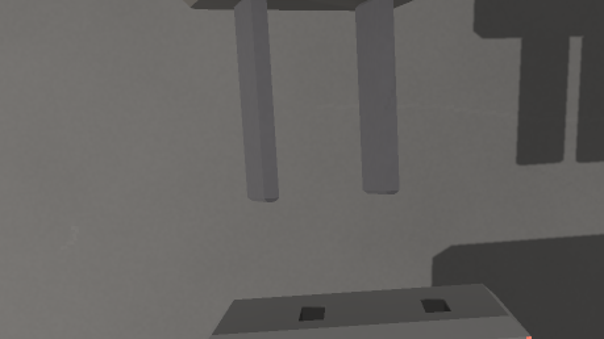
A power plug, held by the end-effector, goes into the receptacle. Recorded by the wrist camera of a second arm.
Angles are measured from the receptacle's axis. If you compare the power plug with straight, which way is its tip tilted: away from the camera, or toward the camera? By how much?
Toward the camera, 2 degrees
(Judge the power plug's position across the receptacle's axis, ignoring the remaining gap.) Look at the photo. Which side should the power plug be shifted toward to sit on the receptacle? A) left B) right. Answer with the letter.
B
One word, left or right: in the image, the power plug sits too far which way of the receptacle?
left
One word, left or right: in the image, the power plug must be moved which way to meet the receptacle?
right
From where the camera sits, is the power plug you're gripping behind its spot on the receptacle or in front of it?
Behind
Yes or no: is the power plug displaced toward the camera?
No
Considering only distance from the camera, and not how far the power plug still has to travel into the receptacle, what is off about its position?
It is too far from the camera
